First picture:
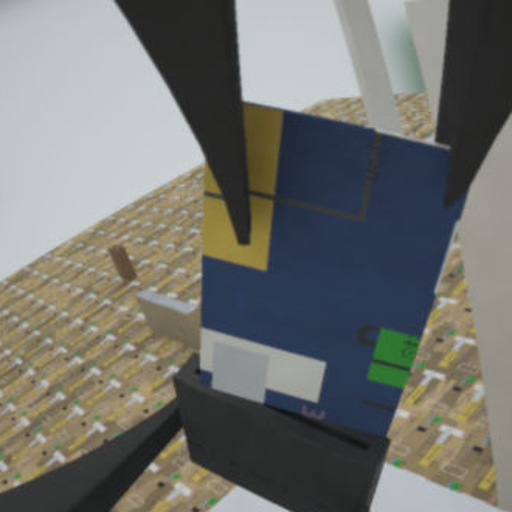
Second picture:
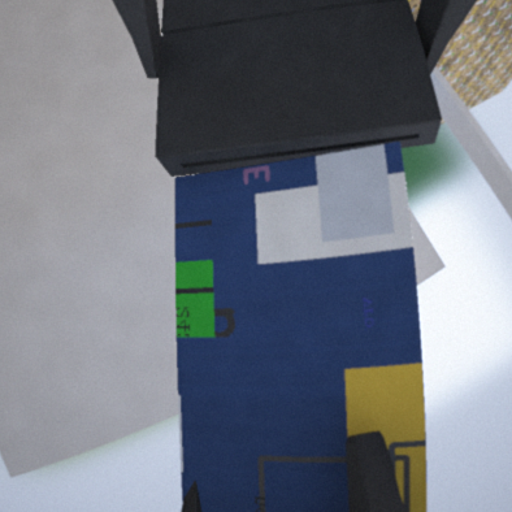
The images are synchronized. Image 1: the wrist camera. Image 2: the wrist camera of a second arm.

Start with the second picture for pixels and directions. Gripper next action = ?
Swing the held workpiece's back end 7° toward the camera, pivoting on its leading end. Roll it 12° clockwise, as seen from its back end. Move the held workpiece 4.4 mm right. Then slide it straight in.
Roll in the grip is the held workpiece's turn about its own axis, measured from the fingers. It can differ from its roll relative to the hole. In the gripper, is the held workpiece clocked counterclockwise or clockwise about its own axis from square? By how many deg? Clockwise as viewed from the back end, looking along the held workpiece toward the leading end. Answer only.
Clockwise, 17°
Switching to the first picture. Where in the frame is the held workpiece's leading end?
(292, 410)
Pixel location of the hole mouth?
(278, 408)
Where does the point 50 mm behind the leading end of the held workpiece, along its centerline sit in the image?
(316, 269)
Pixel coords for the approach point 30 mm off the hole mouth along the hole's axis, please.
(278, 340)
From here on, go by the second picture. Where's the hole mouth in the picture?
(299, 151)
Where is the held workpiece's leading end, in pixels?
(281, 161)
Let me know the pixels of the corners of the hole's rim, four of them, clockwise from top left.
(181, 163), (419, 133), (418, 138), (183, 167)
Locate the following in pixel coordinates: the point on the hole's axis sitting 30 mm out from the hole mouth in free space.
(311, 282)
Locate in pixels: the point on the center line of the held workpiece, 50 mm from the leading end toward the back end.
(292, 388)
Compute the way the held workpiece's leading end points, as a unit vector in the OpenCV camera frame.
[-0.03, -0.93, 0.37]
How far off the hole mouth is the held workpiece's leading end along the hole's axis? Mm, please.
1.9 mm
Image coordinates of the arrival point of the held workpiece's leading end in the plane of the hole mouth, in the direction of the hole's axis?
(280, 153)
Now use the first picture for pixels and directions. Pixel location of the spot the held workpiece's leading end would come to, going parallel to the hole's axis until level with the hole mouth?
(291, 414)
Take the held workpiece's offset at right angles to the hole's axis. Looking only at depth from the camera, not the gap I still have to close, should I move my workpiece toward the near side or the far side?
Toward the far side.
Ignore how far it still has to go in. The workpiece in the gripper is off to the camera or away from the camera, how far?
To the camera, 2.0 mm.
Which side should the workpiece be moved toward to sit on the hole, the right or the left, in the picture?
left
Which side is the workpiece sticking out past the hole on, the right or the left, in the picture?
right
